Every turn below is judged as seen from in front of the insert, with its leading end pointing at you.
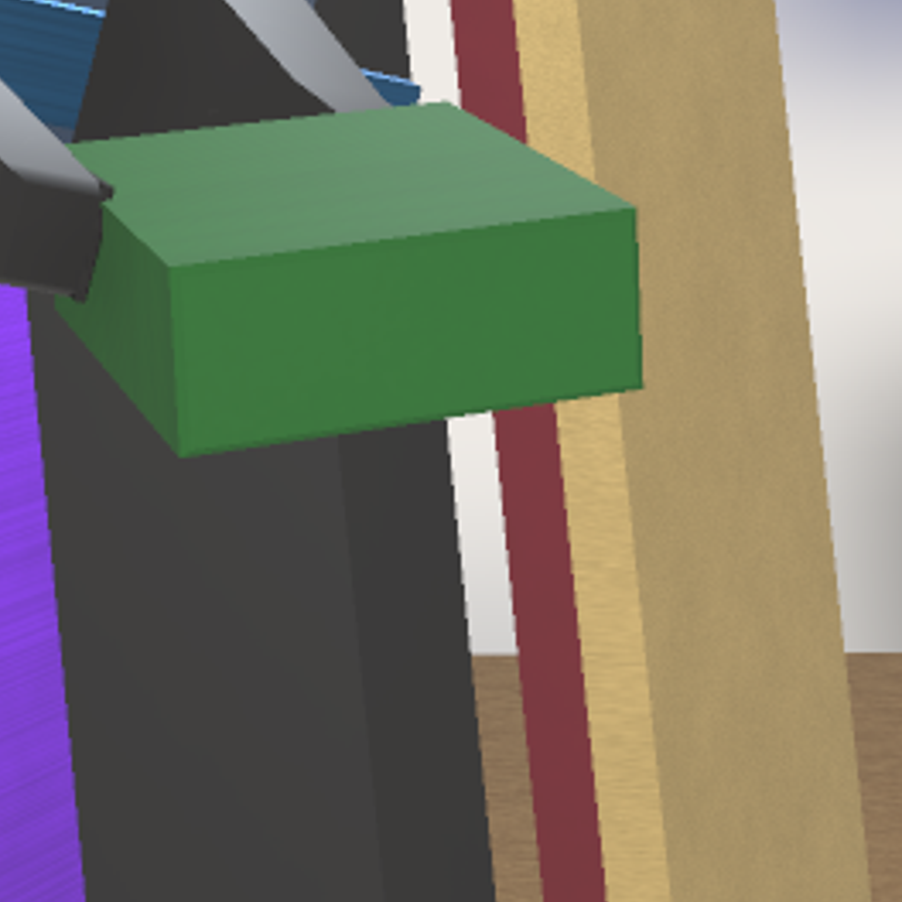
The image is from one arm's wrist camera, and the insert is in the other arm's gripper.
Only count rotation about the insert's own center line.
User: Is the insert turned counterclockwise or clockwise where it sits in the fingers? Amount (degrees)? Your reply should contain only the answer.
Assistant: Counterclockwise, 19°
